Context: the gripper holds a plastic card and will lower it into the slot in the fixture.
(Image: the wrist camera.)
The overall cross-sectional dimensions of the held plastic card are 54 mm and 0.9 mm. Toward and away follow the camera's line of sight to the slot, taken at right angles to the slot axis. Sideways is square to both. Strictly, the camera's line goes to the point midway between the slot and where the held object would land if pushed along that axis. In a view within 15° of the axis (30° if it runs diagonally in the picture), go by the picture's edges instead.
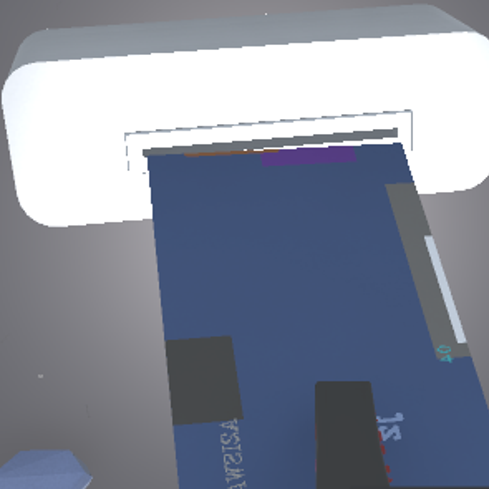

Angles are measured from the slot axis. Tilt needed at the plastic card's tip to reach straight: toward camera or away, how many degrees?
Away, 23°
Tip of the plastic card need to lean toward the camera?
No
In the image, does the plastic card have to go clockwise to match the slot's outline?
No.
